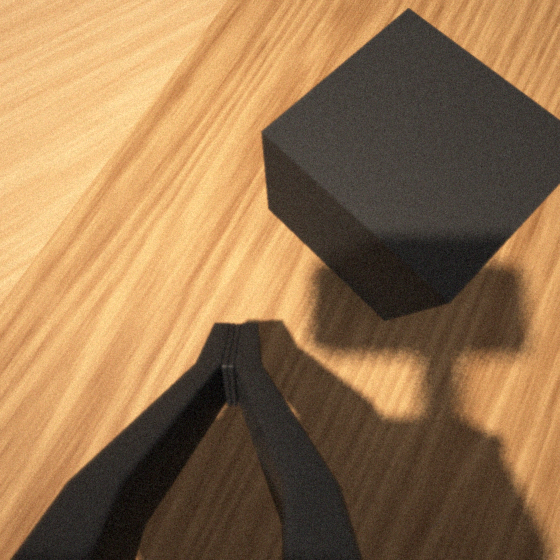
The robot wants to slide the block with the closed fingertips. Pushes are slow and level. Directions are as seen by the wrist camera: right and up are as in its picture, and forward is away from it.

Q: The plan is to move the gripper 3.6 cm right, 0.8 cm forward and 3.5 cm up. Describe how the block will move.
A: It slides along with almost no turn.
